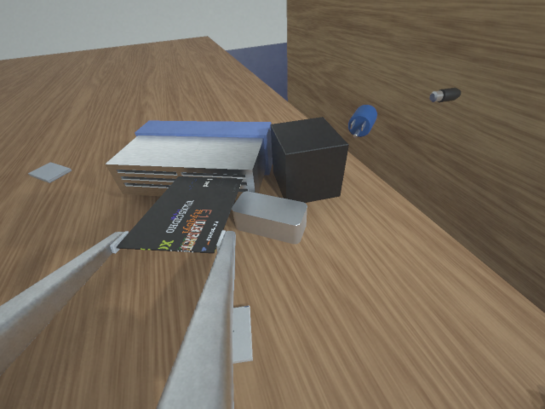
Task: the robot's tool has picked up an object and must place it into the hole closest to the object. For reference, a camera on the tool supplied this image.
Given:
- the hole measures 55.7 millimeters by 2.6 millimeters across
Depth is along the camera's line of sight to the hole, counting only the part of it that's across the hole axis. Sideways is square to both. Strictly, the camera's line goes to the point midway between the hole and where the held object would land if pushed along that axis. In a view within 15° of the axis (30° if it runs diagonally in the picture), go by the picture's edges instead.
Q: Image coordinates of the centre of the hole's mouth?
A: (212, 175)

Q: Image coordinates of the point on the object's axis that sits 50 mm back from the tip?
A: (188, 212)

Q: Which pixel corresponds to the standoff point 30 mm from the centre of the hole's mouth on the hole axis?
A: (200, 198)

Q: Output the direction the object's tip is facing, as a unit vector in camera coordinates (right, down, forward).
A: [0.08, -0.54, 0.84]

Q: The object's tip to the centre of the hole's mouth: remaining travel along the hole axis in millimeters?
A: 3.4 mm

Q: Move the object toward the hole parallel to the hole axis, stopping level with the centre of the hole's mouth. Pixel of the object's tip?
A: (212, 175)

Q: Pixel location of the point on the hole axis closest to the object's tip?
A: (211, 177)

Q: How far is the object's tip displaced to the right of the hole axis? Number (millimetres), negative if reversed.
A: -0.6

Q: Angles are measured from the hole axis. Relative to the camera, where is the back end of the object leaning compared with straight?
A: Toward the camera

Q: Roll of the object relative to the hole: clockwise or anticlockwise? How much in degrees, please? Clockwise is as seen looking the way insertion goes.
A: Clockwise, 1°
